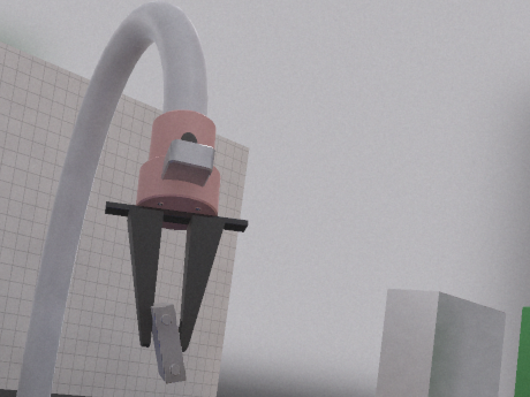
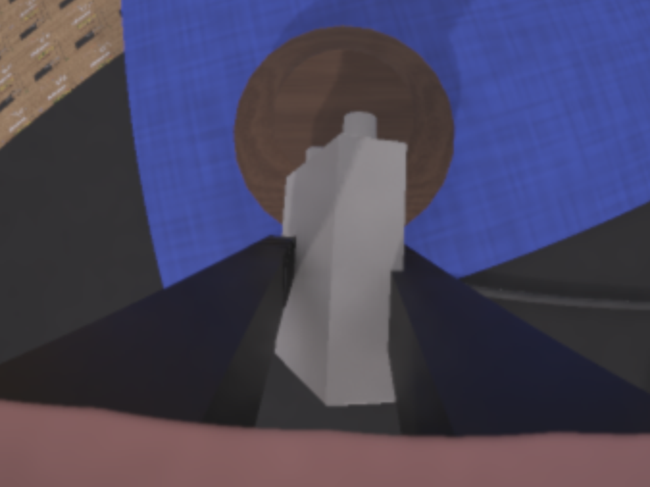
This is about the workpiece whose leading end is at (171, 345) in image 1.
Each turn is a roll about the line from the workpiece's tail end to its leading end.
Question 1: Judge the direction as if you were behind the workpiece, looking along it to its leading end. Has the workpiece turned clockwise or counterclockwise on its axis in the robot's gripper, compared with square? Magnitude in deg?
17° clockwise

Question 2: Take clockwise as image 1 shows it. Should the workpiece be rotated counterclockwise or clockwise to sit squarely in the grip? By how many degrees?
17° clockwise

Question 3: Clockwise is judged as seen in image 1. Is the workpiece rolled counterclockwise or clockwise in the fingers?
counterclockwise
